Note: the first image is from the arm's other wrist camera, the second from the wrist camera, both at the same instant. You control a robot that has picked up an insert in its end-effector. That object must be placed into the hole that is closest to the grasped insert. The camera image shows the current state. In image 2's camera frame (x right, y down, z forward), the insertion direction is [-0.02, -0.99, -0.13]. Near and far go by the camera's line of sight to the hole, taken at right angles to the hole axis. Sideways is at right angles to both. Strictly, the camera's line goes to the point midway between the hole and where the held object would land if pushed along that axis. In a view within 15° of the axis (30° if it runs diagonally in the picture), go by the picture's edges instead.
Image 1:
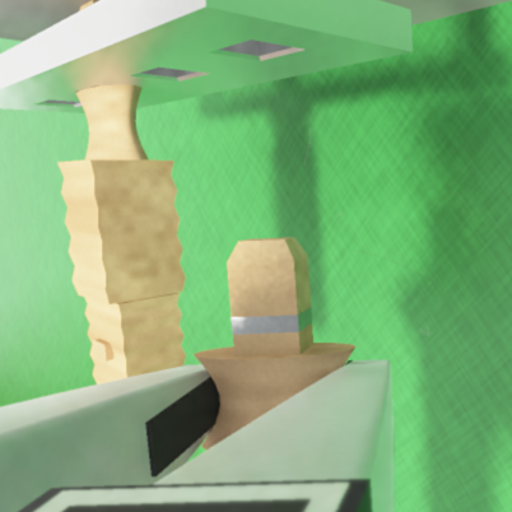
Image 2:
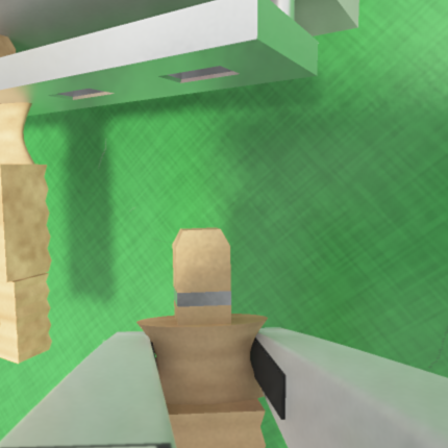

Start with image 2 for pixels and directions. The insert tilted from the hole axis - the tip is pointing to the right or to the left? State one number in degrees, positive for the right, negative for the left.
-1
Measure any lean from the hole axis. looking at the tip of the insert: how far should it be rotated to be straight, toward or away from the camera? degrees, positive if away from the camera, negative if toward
-2°
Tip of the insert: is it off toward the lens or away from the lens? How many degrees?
Away from the lens, 2°
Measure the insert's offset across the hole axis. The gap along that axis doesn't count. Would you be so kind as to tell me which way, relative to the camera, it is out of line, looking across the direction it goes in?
Toward the camera
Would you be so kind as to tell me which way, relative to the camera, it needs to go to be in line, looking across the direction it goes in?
Away from the camera
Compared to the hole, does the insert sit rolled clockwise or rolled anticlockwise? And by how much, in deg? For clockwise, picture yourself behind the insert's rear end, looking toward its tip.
37 degrees clockwise
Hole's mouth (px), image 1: [256, 51]
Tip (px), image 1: [267, 239]
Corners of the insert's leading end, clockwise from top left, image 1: [238, 241], [251, 238], [294, 237], [284, 239]
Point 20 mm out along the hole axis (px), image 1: [266, 184]
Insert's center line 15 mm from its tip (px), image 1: [274, 334]
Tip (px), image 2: [200, 229]
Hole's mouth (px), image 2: [198, 75]
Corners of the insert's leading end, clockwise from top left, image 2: [180, 228], [216, 227], [220, 229], [183, 230]
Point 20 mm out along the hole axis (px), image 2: [199, 184]
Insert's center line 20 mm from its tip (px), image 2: [202, 331]
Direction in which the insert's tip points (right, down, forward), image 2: [-0.03, -1.00, -0.09]
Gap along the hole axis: 2.85 cm
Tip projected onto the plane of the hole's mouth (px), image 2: [199, 73]
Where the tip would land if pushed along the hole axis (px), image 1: [252, 49]
